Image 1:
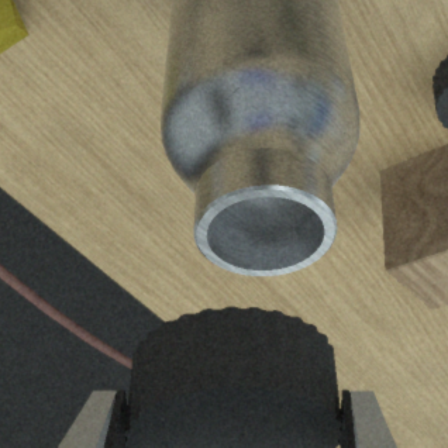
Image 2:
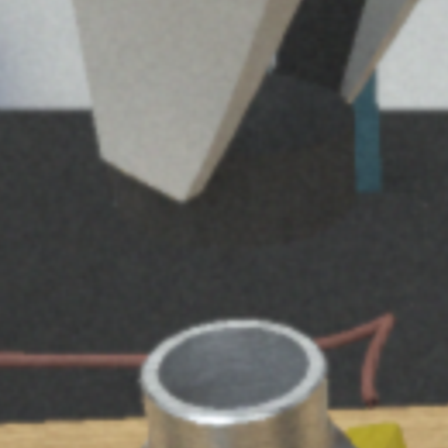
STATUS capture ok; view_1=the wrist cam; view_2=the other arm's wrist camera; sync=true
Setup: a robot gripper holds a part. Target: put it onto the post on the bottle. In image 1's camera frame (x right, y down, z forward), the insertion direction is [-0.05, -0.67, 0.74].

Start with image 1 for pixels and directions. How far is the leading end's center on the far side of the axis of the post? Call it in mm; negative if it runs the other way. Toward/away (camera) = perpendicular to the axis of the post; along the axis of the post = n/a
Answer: 1
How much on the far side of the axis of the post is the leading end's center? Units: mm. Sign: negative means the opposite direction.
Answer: 1
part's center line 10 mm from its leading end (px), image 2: (233, 137)
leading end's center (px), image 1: (234, 362)
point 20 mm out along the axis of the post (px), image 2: (224, 264)
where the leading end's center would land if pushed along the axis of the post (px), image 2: (251, 344)
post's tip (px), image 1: (265, 235)
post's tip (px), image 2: (234, 365)
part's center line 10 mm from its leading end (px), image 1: (234, 414)
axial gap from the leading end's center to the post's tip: 29 mm
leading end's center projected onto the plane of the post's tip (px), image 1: (233, 239)
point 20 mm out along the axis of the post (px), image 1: (269, 316)
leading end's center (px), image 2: (238, 196)
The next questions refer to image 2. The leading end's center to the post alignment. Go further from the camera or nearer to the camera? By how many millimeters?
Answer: nearer, 6 mm
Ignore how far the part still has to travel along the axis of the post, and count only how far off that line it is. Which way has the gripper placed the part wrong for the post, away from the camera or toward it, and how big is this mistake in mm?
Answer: Away from the camera, 6 mm.
